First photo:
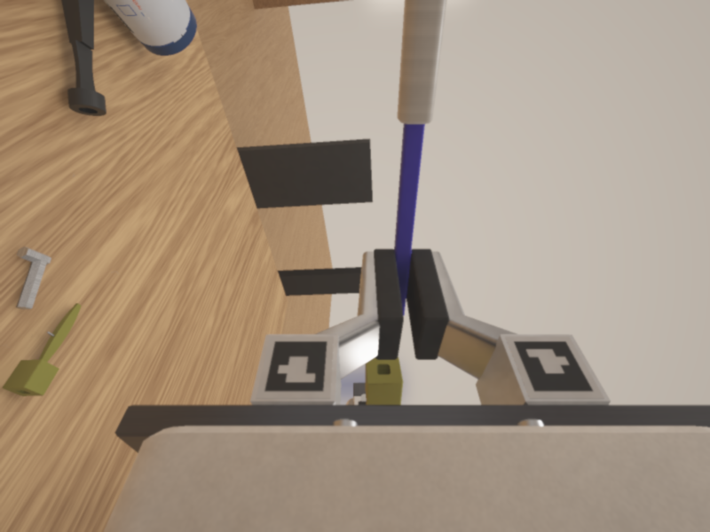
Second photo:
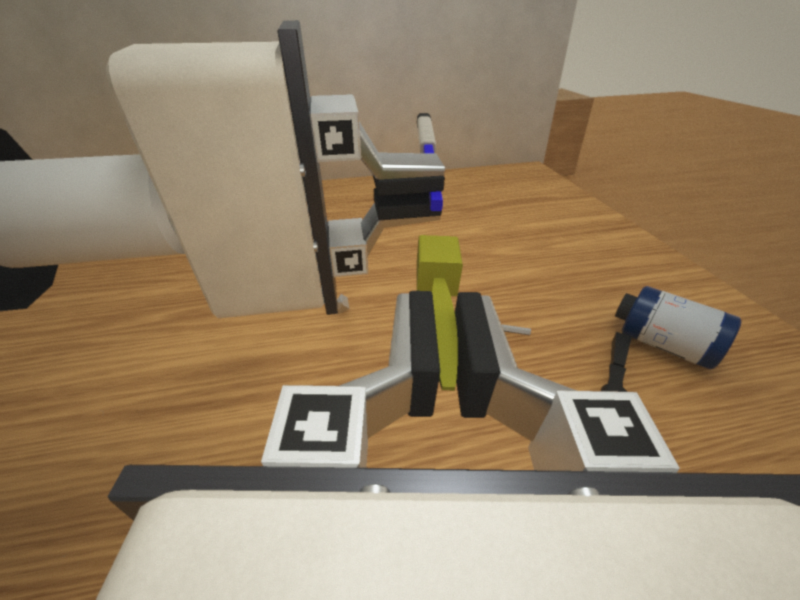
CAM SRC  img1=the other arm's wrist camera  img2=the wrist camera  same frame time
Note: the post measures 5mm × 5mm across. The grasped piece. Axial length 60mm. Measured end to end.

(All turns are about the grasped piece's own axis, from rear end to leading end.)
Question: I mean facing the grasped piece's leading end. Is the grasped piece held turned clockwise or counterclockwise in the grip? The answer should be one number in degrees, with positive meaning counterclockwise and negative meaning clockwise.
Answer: 0.0
